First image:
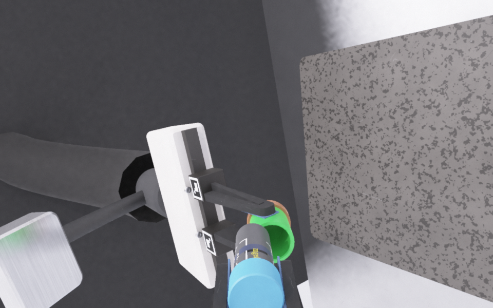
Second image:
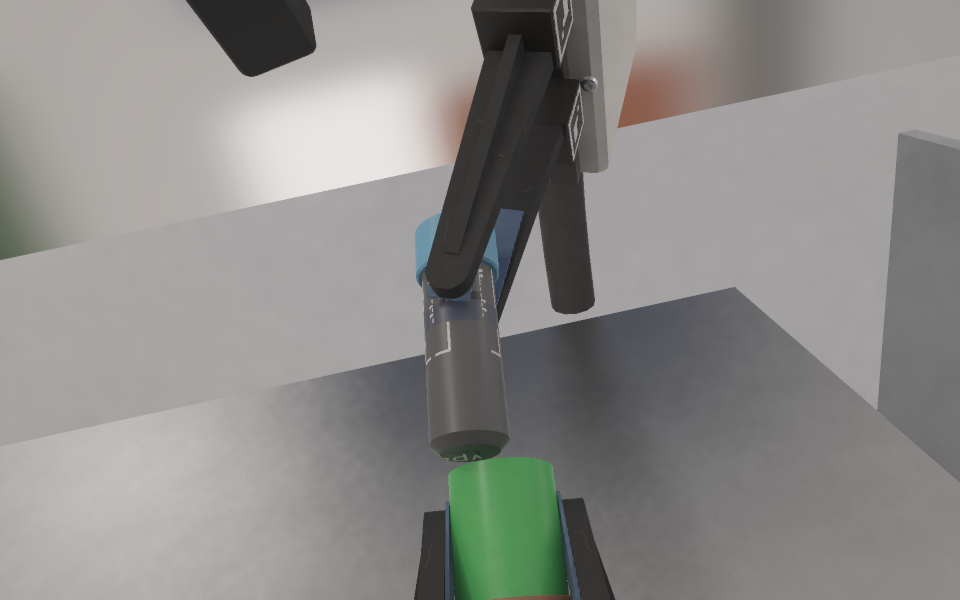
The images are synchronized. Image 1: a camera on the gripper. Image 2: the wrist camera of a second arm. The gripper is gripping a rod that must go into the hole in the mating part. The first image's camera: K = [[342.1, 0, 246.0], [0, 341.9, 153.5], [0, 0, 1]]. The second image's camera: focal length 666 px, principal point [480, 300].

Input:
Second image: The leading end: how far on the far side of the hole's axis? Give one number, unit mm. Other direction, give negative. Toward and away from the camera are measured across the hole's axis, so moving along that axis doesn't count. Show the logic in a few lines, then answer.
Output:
The second image: leading end at [470, 453], hole at [500, 472]
The first image: leading end at [252, 237], hole at [272, 242]
Let g be the gap along the axis, d the offset away from the second image's camera, and s the offset to the right in the second image
s ≈ -5.6 mm
In the second image it looks 4.2 mm out along the axis: 0.97 g - 0.26 d - 0.01 s = 4.2
In the first image it looks -8.9 mm across the axis (right is positive): 1.0 d + 0.04 s = -8.9
Solving: g = 1.9 mm, d = -8.7 mm
Answer: -8.7
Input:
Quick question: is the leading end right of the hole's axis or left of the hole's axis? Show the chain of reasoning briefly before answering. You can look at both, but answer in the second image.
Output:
Leading end at [470, 453], hole at [500, 472]
Gap along the axis ≈ 2.0 mm
Pushed straight in, it lands at [471, 463]
Its miss has a component of 28.3 px left
Scale that way ≈ 5.02 px/mm
Offset = 28.3 / 5.02 = 5.6 mm
Answer: left
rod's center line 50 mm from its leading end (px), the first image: [255, 296]
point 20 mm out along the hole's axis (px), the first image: [276, 261]
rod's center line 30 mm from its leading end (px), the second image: [460, 317]
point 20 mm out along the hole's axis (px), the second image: [492, 382]
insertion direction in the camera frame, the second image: [0.08, 0.87, -0.49]
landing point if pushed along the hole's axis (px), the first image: [252, 235]
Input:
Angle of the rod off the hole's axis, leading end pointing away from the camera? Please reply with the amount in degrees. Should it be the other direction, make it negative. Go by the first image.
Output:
0
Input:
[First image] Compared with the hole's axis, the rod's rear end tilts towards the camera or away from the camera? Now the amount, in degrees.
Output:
0°
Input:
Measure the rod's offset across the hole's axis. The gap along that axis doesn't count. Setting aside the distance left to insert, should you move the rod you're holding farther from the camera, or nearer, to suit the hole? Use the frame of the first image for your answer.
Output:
Farther
